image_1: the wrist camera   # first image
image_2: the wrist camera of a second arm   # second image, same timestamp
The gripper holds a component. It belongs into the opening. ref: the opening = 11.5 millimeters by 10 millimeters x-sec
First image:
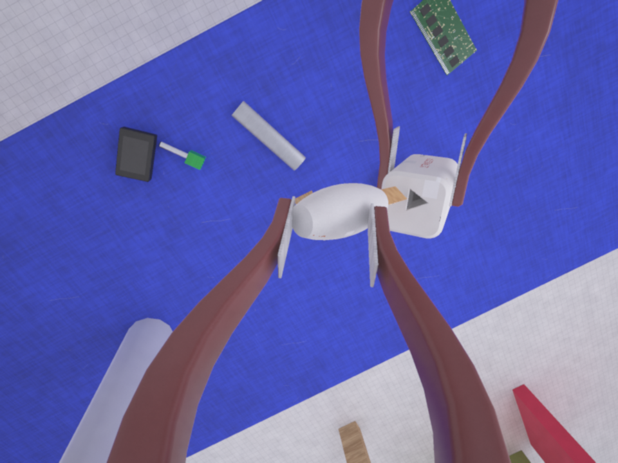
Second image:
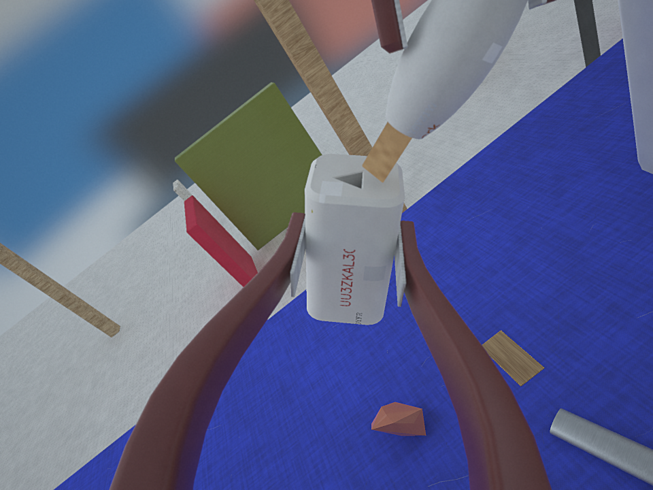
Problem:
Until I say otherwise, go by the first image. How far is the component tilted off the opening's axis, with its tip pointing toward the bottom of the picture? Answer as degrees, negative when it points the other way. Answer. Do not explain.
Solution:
2
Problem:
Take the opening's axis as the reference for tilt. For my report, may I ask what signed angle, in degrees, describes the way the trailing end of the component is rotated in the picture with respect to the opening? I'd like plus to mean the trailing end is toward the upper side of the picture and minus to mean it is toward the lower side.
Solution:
+2°
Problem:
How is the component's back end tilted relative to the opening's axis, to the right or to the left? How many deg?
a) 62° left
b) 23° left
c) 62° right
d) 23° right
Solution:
b
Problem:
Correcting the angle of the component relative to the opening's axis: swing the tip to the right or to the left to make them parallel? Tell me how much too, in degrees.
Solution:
23° left
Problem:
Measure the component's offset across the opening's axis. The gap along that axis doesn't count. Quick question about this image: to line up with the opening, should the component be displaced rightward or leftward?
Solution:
It should be displaced rightward.
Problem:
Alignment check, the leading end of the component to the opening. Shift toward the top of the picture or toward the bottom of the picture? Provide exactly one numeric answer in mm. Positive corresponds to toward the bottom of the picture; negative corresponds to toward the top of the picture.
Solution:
3
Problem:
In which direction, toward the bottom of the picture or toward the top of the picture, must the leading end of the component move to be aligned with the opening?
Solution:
Down
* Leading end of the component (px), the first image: [398, 196]
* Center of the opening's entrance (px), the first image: [414, 200]
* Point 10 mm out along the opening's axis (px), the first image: [411, 205]
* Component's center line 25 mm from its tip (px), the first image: [367, 204]
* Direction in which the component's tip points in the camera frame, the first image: [0.74, -0.21, 0.64]
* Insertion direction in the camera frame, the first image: [0.41, -0.32, 0.85]
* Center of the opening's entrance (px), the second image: [352, 178]
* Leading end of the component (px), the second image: [375, 172]
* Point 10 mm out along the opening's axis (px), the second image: [354, 152]
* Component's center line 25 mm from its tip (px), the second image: [416, 106]
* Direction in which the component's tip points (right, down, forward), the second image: [-0.41, 0.67, 0.62]
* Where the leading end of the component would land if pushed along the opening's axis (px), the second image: [374, 183]
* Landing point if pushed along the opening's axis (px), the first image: [400, 194]
